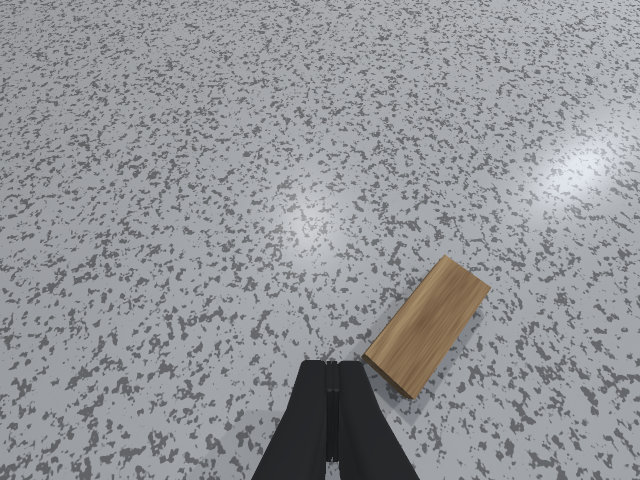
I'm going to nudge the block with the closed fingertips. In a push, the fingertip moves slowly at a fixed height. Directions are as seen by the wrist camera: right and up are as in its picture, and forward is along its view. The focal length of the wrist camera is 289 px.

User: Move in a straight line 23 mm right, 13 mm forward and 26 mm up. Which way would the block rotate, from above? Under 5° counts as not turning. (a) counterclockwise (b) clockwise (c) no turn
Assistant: b

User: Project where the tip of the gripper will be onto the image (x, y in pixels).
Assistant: (384, 311)

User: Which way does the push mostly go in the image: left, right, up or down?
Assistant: up

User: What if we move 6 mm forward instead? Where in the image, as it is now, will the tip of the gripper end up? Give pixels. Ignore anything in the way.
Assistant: (330, 383)
